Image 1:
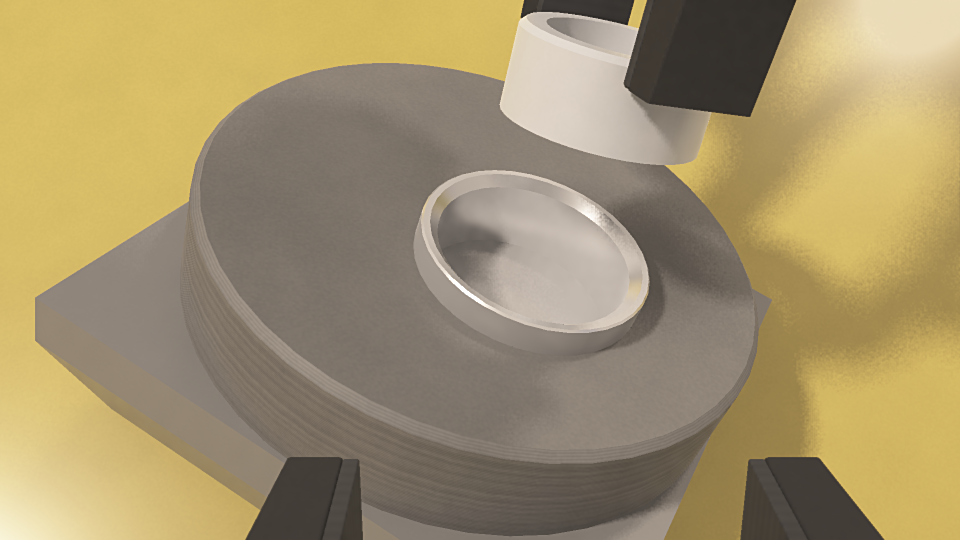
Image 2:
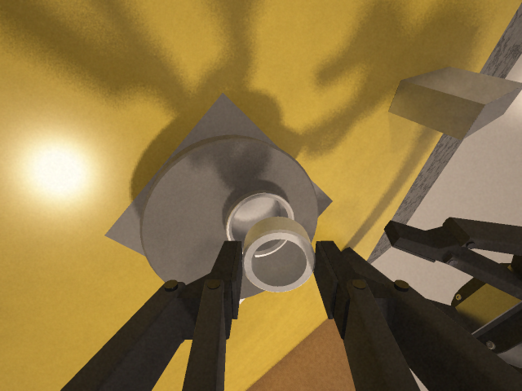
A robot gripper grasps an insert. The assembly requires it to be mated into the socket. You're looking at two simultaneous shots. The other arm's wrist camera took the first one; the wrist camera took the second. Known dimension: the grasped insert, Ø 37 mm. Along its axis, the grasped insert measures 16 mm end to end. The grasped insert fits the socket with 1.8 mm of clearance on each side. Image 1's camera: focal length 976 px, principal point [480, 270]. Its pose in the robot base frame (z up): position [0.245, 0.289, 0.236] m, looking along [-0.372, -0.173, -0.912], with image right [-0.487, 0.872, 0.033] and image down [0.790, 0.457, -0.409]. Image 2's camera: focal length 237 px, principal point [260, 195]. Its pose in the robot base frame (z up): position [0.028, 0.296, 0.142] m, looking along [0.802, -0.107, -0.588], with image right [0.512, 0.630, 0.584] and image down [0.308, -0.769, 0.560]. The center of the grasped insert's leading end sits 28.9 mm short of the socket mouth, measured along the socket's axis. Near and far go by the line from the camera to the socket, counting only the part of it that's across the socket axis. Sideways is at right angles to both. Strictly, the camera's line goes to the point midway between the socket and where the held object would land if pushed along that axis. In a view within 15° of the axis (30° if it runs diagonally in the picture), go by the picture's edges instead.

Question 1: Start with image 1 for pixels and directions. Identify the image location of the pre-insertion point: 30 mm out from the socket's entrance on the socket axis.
[591, 120]

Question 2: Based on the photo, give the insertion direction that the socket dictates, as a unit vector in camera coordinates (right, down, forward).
[-0.28, 0.72, 0.63]

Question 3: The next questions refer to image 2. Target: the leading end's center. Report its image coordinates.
[276, 246]

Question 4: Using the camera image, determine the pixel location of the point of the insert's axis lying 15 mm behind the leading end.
[278, 262]

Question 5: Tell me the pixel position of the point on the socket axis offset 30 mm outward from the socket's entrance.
[277, 250]

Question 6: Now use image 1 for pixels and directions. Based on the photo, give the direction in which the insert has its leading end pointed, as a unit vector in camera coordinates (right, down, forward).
[-0.21, 0.89, 0.40]

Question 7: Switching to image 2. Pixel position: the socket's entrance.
[261, 226]

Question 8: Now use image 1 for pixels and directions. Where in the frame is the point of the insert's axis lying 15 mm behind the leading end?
[621, 45]

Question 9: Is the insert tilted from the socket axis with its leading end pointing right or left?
Right

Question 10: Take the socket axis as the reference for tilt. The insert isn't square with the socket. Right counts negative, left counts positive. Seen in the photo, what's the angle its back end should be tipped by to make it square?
-8°

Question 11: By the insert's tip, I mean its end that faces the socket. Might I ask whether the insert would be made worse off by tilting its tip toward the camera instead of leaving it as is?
Yes

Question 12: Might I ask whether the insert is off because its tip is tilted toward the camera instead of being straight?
Yes

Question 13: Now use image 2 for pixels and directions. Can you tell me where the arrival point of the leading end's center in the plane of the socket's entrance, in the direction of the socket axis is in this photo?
[261, 224]

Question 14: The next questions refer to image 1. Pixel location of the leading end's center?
[598, 126]

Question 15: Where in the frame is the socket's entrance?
[538, 243]

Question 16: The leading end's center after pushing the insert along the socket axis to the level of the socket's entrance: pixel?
[546, 244]

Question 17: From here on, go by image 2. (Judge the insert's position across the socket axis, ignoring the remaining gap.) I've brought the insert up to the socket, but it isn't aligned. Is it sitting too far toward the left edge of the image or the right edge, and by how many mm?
The right edge, 1.0 mm

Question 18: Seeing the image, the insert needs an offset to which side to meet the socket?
The left
